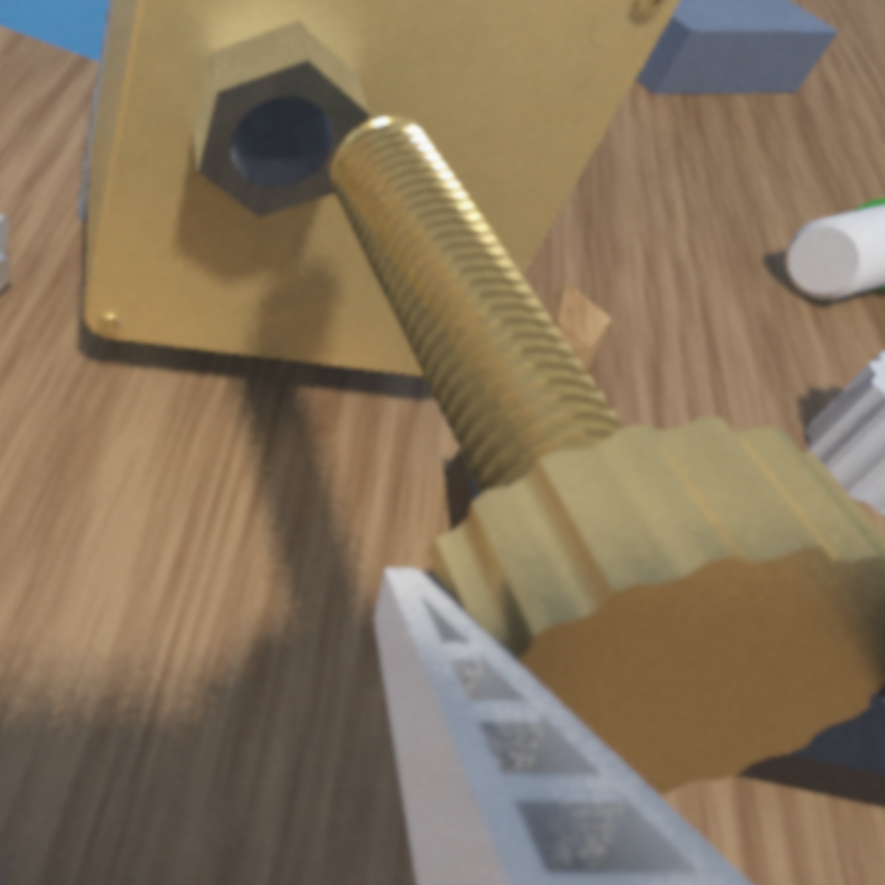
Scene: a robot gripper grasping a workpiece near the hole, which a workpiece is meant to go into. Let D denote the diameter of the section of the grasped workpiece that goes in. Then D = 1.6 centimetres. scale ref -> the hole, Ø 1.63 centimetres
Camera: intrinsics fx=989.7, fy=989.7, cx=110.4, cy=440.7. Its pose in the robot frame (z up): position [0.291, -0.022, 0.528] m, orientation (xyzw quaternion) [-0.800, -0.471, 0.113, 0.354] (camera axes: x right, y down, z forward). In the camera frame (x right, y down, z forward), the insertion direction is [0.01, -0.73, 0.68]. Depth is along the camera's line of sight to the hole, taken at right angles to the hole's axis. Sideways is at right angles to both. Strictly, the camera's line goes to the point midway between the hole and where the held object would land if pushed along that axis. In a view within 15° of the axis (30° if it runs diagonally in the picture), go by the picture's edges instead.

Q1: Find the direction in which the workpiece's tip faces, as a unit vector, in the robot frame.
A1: [-0.88, 0.48, -0.07]
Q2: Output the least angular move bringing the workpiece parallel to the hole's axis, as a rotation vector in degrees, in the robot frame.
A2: [2, 4, -4]
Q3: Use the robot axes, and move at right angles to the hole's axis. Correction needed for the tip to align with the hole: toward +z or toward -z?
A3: -z
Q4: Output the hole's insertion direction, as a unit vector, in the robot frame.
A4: [-0.84, 0.54, 0.00]
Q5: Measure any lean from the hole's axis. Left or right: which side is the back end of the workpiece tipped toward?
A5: Right
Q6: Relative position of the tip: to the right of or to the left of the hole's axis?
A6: right
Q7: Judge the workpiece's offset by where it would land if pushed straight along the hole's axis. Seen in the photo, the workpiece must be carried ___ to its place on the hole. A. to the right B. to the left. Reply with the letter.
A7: B
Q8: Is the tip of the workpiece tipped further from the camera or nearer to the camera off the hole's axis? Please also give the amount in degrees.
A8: further, 1.5 degrees
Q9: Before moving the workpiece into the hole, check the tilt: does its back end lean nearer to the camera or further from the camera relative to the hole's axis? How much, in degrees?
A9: nearer, 1.5 degrees
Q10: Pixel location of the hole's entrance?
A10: (281, 143)
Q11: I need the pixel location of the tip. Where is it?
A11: (380, 163)
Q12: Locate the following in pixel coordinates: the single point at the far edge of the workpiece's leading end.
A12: (389, 201)
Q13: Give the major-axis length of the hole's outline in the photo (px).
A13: 104 px
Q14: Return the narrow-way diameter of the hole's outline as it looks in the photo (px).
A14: 88 px
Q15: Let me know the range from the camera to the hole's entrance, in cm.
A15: 16.9 cm
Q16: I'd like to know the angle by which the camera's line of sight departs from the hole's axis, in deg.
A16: 31.5 degrees
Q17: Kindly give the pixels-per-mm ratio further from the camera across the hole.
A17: 5.4
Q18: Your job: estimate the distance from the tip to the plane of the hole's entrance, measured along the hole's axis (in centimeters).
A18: 0.94 cm
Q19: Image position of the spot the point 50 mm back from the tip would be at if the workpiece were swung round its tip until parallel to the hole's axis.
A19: (455, 390)
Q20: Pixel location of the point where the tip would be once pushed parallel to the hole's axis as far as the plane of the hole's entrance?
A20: (369, 131)
